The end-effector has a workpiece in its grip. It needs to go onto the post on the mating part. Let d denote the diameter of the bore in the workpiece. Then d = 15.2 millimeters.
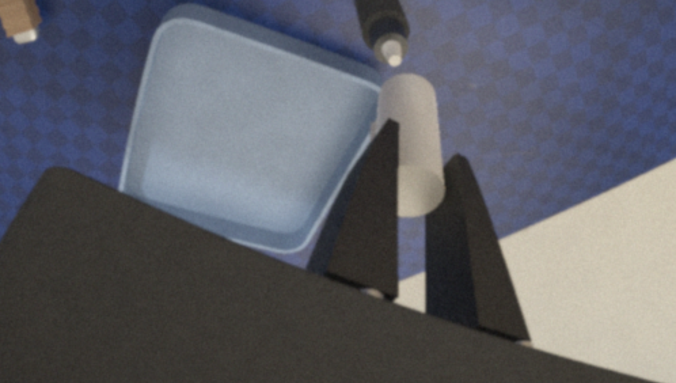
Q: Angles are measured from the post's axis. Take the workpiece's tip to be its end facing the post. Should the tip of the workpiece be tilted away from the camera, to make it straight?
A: No
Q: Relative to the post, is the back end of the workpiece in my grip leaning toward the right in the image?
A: No
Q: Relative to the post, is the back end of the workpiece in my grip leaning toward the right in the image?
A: No
